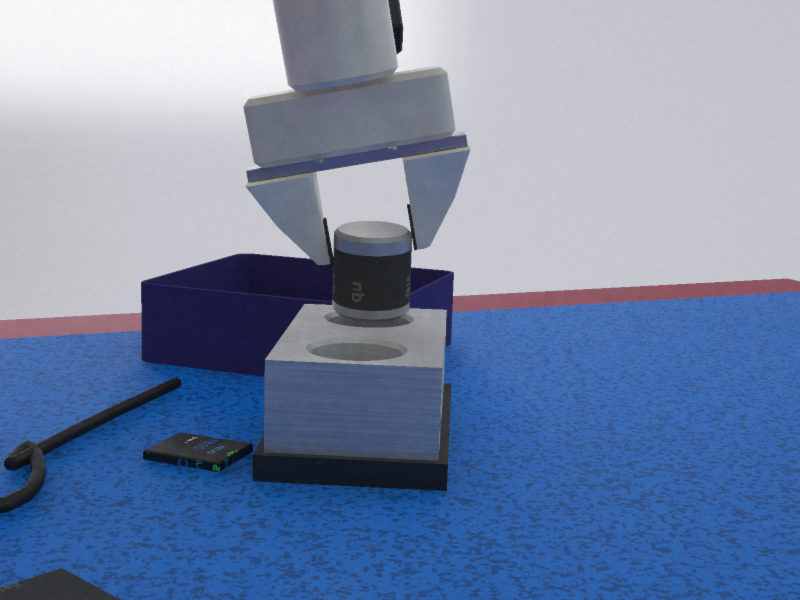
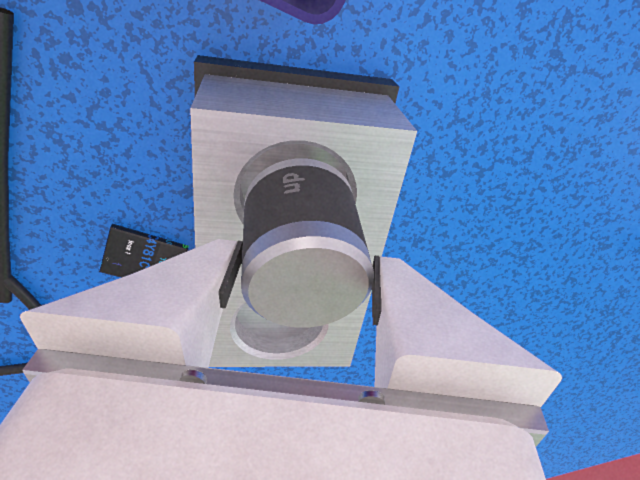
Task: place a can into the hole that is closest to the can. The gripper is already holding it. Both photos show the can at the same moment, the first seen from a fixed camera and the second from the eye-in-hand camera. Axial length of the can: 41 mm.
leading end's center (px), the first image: x=370, y=311
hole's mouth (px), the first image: x=369, y=318
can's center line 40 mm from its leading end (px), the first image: x=373, y=230
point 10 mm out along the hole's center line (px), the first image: x=369, y=297
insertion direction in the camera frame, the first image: [-0.03, 0.98, 0.19]
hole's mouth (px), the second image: x=296, y=198
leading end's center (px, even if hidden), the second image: x=299, y=201
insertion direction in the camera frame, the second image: [-0.11, -0.58, 0.81]
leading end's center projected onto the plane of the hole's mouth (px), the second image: x=298, y=197
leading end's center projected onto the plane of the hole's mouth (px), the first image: x=370, y=317

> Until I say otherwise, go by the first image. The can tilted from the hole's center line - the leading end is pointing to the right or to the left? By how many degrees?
0 degrees

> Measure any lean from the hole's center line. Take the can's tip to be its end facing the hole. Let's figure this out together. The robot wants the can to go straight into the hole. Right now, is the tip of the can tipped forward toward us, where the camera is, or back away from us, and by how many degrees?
Back away from us, 7 degrees.

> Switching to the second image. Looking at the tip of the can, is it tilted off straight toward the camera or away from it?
Toward

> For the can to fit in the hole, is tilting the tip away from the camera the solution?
Yes
